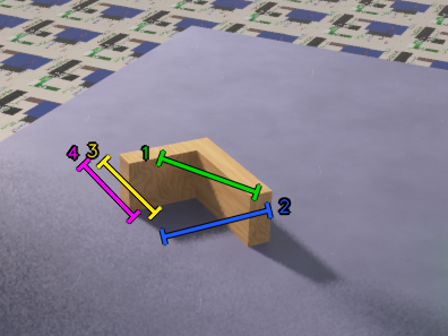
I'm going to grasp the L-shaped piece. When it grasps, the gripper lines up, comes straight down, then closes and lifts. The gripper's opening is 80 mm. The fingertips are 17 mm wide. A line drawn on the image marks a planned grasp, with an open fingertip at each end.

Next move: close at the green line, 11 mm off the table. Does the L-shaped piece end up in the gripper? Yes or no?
No
